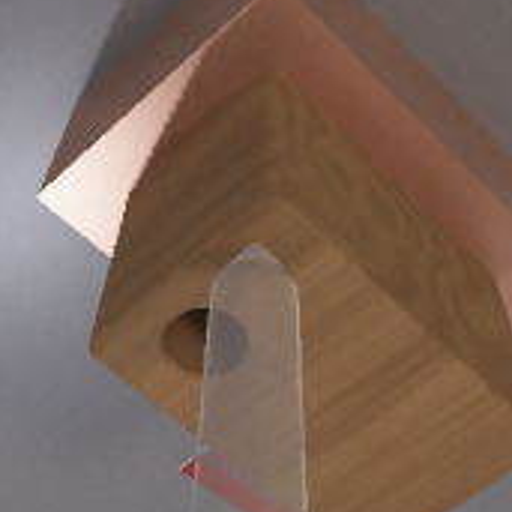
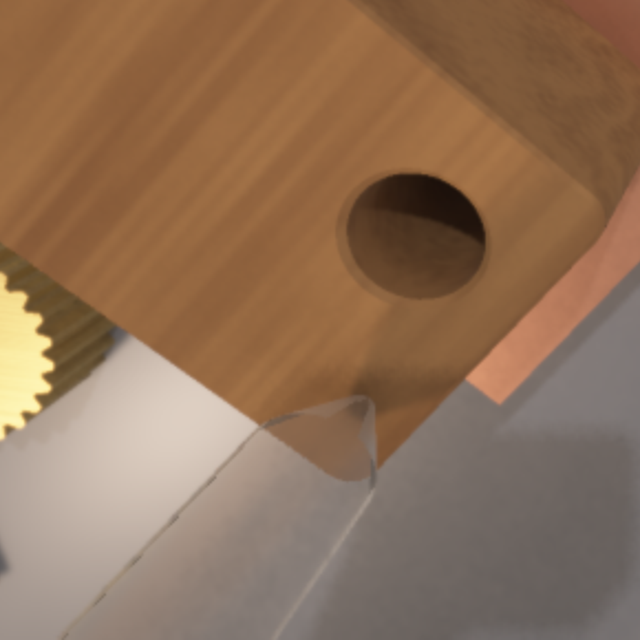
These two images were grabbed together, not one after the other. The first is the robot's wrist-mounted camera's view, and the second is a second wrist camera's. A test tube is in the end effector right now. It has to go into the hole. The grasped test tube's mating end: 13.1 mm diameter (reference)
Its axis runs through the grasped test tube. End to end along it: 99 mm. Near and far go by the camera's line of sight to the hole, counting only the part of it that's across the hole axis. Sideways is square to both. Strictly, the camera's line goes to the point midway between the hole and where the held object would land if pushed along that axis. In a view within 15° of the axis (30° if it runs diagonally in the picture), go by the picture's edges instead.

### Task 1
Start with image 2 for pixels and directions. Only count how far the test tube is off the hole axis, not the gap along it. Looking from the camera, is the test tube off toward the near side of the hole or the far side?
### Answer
Far side
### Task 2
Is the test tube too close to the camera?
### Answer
No.
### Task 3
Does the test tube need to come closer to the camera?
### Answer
Yes.
